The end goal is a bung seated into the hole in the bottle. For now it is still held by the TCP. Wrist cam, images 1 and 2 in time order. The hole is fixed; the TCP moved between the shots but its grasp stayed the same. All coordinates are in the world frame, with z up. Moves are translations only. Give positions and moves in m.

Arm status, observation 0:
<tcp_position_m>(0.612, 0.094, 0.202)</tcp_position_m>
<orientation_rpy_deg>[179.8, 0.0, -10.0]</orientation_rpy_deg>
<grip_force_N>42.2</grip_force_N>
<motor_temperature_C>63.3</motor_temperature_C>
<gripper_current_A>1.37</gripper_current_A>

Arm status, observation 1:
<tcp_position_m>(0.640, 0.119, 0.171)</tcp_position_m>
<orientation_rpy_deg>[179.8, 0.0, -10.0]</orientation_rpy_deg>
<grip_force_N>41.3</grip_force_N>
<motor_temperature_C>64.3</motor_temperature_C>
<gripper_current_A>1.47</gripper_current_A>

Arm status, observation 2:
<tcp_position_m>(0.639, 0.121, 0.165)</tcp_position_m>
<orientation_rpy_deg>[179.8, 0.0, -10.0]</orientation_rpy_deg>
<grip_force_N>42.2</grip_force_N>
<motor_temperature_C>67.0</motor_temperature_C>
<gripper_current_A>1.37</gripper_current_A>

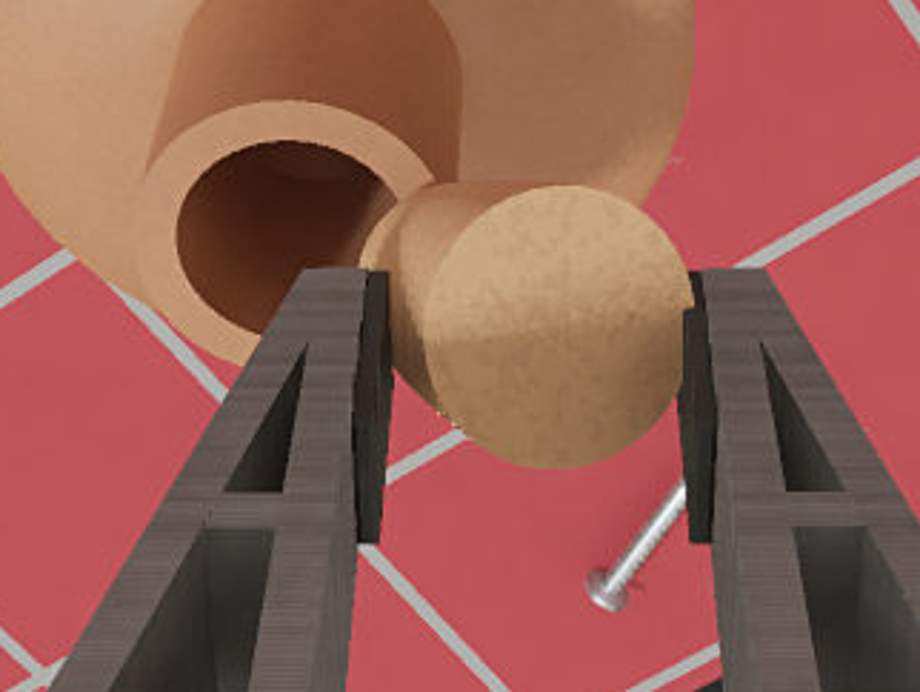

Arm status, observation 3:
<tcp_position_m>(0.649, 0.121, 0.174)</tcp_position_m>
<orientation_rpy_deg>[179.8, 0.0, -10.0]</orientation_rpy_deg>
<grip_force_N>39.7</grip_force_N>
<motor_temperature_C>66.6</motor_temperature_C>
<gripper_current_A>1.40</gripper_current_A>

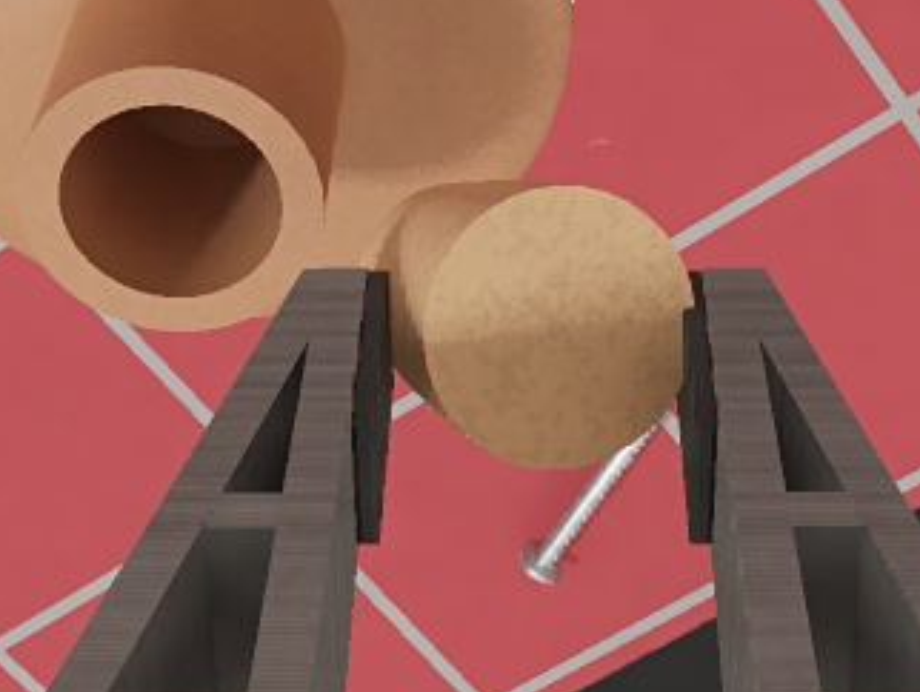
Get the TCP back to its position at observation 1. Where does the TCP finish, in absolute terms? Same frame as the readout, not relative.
(0.640, 0.119, 0.171)

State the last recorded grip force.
39.7 N

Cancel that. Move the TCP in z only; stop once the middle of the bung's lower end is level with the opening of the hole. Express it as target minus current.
(0.000, 0.000, -0.013)
